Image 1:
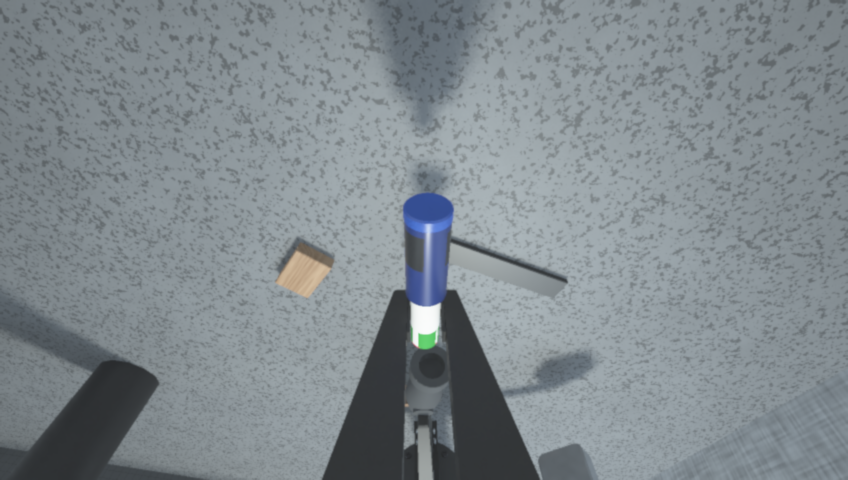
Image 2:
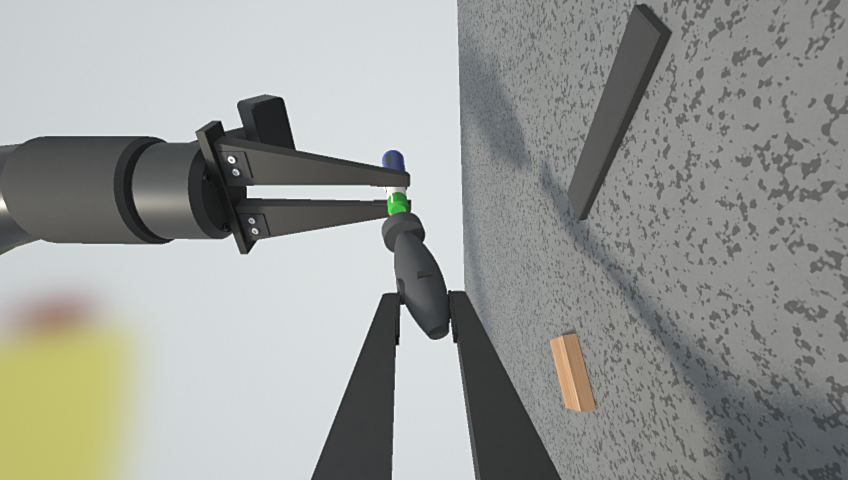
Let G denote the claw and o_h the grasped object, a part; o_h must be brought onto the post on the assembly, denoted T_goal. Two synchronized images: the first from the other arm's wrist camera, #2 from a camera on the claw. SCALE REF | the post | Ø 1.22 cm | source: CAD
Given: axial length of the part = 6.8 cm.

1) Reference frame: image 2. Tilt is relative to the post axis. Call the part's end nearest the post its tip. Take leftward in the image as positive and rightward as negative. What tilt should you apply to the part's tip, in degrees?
-8.4°
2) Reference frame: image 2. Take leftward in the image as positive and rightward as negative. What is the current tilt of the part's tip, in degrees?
8.4°
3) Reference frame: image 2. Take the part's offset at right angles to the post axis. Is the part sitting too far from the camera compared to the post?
No
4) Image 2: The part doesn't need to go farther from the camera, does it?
Yes, it does.
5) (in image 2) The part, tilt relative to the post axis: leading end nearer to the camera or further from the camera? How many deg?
5.4° nearer
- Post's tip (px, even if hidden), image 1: (424, 339)
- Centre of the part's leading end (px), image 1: (431, 365)
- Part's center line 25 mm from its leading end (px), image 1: (426, 382)
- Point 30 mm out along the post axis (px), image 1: (423, 372)
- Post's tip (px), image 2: (398, 211)
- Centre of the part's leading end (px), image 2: (401, 228)
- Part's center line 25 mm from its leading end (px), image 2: (412, 259)
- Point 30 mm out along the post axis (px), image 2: (401, 241)
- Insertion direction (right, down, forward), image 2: [-0.12, -0.57, 0.81]
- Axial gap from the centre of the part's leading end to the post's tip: 23.6 mm
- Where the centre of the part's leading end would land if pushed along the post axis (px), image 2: (398, 205)
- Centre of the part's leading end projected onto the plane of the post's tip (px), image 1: (433, 338)
